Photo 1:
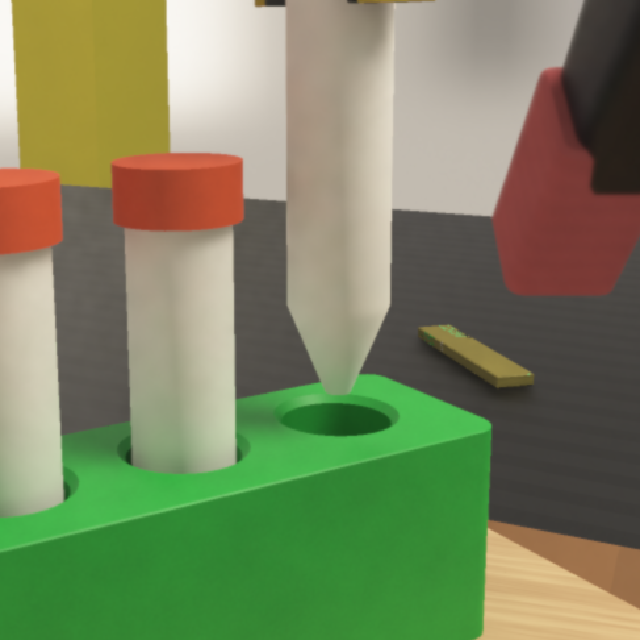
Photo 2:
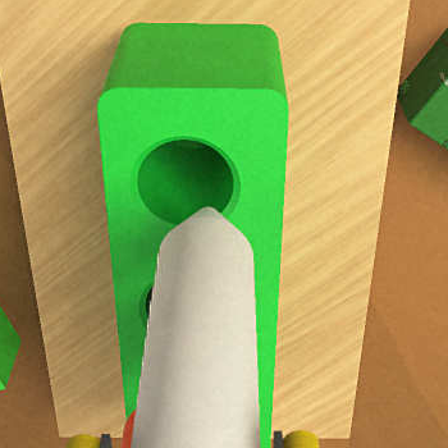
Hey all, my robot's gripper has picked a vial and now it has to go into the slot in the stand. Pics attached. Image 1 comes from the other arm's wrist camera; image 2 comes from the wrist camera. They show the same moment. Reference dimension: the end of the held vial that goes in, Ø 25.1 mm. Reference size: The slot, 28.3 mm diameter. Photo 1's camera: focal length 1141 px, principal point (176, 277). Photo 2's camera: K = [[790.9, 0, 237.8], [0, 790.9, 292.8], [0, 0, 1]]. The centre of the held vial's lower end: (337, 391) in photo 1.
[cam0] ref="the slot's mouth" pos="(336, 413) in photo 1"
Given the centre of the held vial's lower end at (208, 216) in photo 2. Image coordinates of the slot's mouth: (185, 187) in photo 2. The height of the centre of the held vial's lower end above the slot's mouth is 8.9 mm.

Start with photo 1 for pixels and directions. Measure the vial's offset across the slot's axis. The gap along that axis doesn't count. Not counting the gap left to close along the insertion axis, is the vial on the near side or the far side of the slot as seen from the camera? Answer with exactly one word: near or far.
near
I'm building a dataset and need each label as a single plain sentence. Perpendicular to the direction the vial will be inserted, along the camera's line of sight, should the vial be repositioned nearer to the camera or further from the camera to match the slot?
It should be repositioned further from the camera.
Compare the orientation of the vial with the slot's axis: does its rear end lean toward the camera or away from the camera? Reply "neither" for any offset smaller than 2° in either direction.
neither
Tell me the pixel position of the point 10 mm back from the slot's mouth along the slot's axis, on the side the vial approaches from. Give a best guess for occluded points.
(336, 376)
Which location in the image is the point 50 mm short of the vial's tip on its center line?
(338, 193)
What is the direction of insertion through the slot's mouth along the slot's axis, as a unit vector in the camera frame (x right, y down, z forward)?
[0.02, 0.97, 0.23]
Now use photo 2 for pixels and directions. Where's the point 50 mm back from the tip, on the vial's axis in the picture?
(202, 324)
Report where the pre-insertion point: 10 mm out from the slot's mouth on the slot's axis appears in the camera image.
(183, 204)
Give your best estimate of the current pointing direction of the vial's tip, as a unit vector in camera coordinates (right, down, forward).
[0.00, -0.59, 0.81]
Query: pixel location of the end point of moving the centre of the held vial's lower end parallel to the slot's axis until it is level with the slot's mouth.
(208, 201)
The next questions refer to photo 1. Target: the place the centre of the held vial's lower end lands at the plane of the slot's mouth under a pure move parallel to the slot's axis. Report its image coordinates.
(337, 424)
